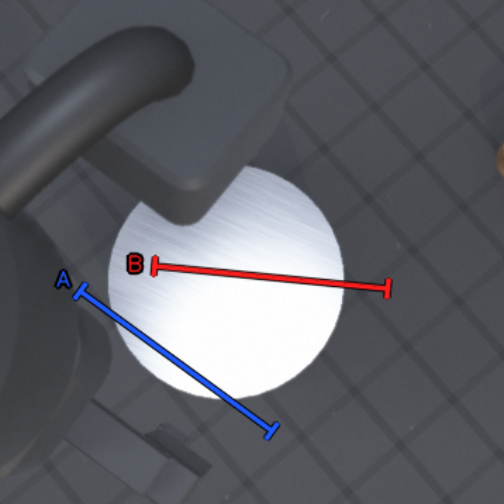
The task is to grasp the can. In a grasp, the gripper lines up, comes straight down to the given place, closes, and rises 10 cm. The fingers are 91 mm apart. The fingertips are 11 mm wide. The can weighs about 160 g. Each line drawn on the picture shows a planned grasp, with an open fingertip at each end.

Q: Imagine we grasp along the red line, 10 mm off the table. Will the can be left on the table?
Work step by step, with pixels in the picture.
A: Open fingertips: [154, 266] and [387, 288]
Way in: a finger hits the can at [139, 269].
Answer: Yes
